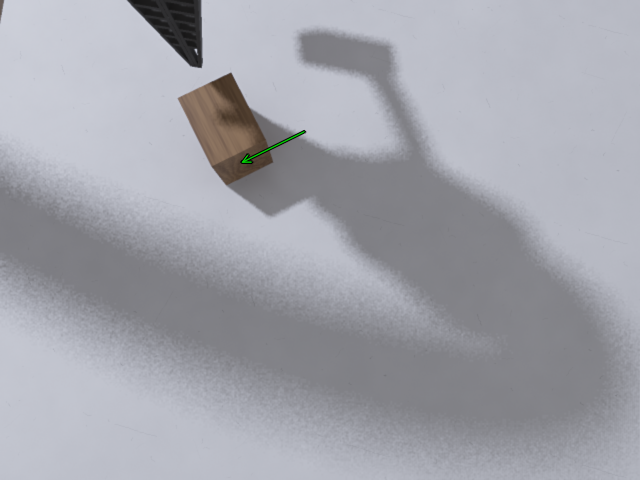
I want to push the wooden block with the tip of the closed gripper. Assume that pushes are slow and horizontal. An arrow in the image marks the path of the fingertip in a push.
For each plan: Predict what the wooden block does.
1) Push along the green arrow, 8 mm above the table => It slides, and turns clockwise by about 45° (seen from above).
